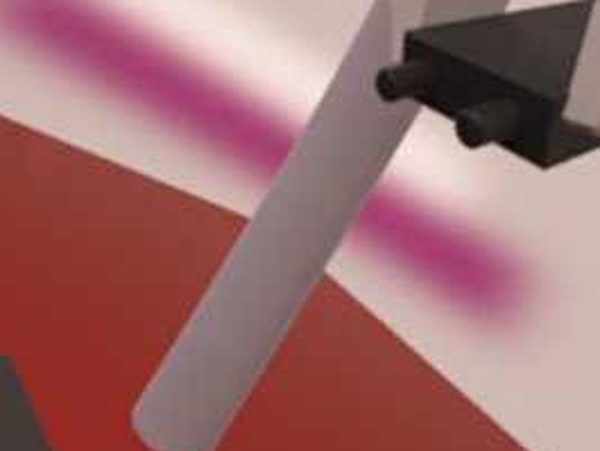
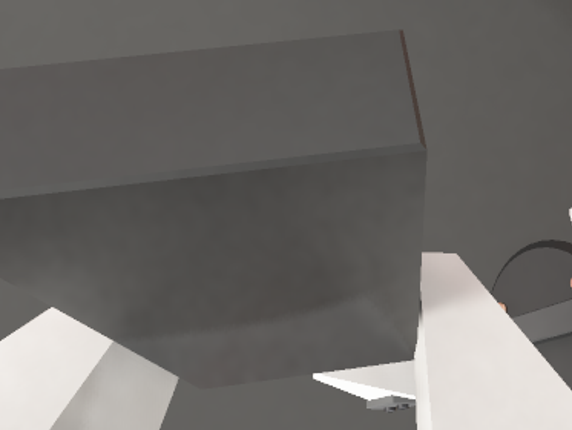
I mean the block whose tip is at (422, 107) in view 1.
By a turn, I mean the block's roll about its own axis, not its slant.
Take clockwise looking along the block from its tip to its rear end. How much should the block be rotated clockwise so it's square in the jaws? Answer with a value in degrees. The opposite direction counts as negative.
-7
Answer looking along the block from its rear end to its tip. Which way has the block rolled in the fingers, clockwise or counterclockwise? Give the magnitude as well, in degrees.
Counterclockwise, 7°
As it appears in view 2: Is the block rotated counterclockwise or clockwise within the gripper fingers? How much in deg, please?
Counterclockwise, 7°
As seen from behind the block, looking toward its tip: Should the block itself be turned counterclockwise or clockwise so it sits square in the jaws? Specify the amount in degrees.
Clockwise, 7°
